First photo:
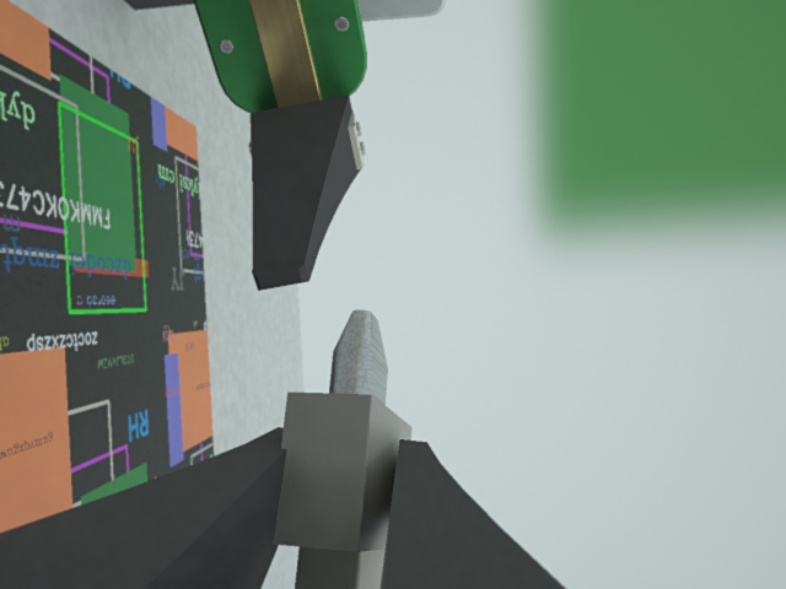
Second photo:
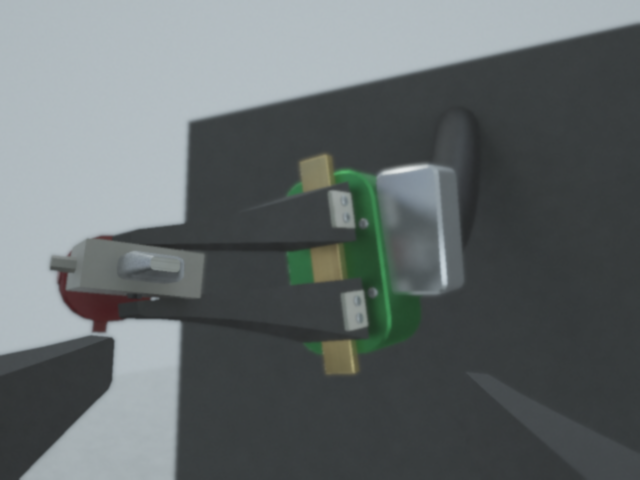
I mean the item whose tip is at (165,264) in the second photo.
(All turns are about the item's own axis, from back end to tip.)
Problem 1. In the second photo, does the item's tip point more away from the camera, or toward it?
Toward
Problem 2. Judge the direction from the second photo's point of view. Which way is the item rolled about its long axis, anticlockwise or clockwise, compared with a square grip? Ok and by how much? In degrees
Clockwise, 11 degrees
